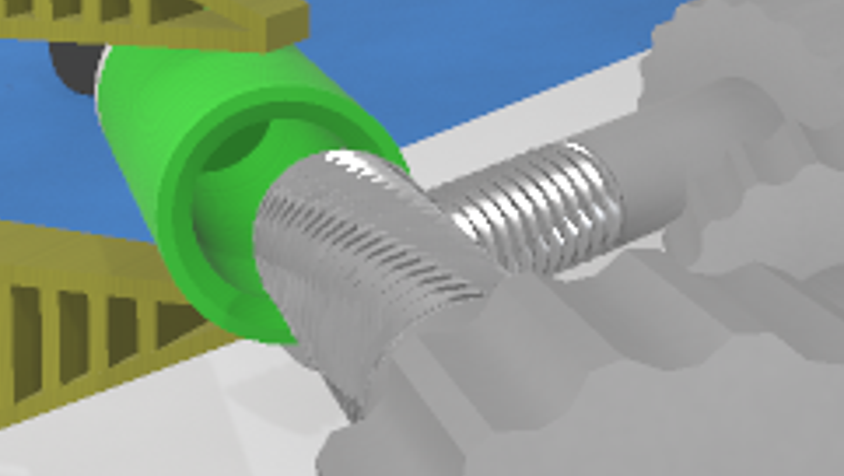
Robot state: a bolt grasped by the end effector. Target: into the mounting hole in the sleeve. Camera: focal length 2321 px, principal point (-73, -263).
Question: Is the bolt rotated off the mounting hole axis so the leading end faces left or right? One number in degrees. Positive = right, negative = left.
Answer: 0
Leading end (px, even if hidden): (341, 236)
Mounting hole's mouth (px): (286, 215)
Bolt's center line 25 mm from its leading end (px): (405, 317)
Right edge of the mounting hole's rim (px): (379, 214)
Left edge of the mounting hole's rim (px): (194, 215)
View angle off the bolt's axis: 17°
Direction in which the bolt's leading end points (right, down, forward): [-0.02, -0.03, 1.00]
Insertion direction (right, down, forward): [-0.02, -0.03, 1.00]
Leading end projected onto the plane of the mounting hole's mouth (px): (321, 212)
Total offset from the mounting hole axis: 0.0031 m
